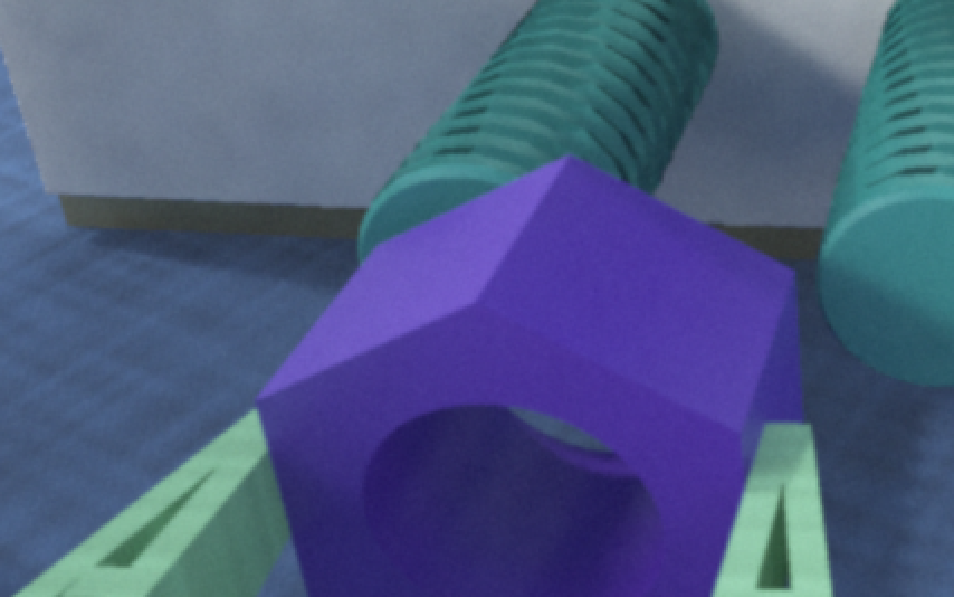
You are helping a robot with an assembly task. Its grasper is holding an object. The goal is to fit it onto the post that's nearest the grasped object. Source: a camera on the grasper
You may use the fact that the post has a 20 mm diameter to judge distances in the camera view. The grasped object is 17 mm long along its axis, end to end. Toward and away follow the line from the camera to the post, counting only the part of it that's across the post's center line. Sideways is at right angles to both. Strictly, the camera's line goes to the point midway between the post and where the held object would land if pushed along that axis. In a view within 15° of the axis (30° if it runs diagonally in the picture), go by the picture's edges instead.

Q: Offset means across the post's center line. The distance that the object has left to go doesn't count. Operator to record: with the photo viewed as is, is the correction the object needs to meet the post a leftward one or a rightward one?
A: Leftward
